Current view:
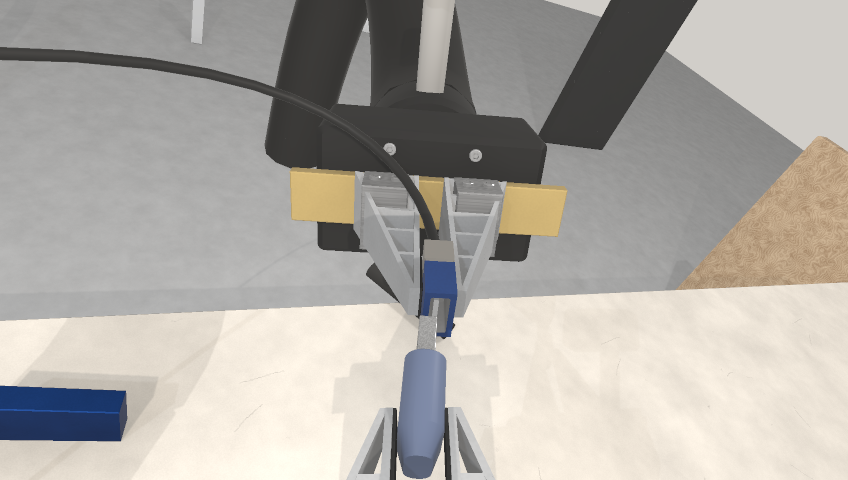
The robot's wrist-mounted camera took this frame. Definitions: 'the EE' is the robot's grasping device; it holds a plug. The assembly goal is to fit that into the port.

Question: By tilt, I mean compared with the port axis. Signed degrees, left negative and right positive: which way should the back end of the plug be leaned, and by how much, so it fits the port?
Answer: +4°
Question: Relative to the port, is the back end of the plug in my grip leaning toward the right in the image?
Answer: No
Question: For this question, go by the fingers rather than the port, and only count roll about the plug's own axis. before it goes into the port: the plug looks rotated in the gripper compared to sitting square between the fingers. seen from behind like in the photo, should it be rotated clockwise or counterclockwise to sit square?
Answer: counterclockwise
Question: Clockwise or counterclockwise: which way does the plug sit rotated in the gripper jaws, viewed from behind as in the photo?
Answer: Clockwise
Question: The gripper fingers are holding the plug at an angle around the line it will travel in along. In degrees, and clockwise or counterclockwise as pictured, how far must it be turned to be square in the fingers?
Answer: 4 degrees, counterclockwise
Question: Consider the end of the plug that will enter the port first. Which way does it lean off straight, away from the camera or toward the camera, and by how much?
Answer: Toward the camera, 6°
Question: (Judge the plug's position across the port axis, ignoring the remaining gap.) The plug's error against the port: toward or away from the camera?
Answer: Away
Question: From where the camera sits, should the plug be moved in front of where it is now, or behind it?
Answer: in front
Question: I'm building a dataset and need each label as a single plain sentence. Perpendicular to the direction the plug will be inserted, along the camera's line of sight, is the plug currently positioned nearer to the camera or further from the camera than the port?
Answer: It is positioned further from the camera.
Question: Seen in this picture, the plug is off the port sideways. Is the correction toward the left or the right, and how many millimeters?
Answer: Toward the right, 3.1 mm
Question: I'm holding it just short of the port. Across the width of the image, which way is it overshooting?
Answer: To the left.
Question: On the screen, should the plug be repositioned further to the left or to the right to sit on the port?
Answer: It should be repositioned further to the right.
